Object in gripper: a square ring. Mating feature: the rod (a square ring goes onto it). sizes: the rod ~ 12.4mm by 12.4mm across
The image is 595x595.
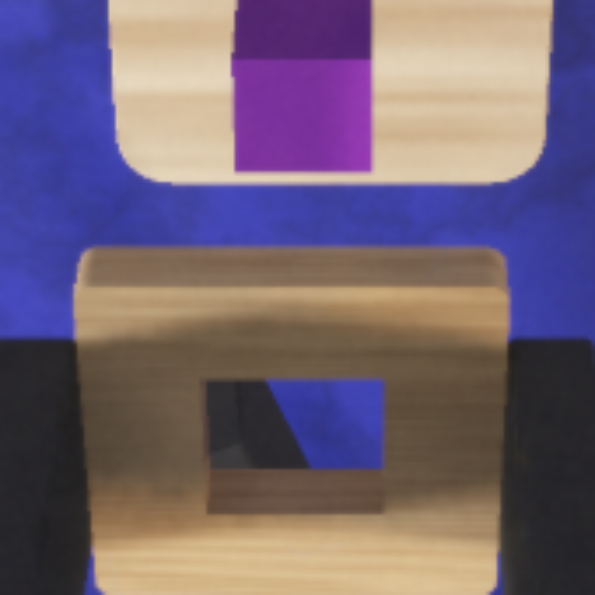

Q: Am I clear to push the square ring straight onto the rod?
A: Yes. It's lined up and straight, so guide it straight on.

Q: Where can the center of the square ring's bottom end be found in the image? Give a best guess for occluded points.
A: [295, 404]

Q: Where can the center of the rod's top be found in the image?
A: [303, 117]

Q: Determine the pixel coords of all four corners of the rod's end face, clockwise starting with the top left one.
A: [231, 59], [373, 59], [372, 173], [235, 173]

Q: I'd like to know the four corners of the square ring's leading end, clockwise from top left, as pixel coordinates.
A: [78, 243], [506, 244], [492, 550], [102, 550]

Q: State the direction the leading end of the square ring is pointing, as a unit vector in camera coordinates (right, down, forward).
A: [0.00, -0.51, 0.86]

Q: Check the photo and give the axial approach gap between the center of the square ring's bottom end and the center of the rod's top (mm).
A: 36.1

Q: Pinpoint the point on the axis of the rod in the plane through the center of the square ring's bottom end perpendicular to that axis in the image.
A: [294, 400]
